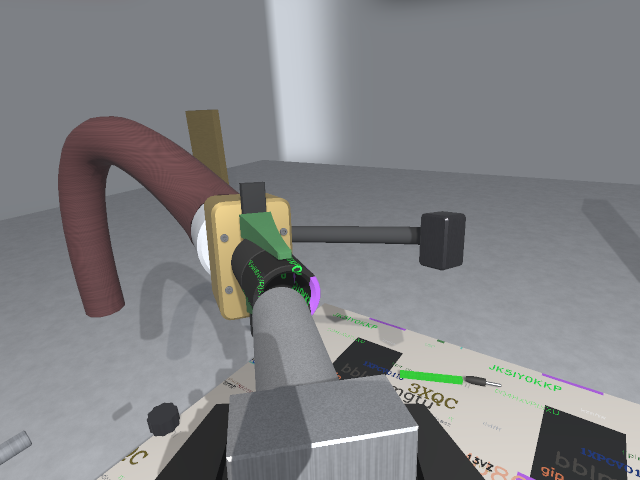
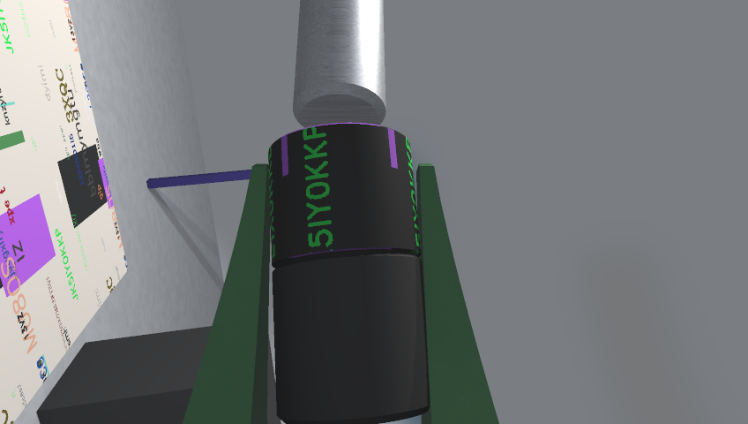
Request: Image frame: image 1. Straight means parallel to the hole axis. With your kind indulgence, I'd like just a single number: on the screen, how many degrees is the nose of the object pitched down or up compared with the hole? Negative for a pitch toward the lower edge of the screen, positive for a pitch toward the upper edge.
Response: -4°
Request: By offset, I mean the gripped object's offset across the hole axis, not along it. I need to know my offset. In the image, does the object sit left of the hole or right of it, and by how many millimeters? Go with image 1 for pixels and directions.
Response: Left of it, 7.4 mm
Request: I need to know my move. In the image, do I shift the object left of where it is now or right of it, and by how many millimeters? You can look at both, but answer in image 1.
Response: Right of it, 7.4 mm
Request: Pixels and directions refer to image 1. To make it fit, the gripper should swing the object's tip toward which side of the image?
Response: Left
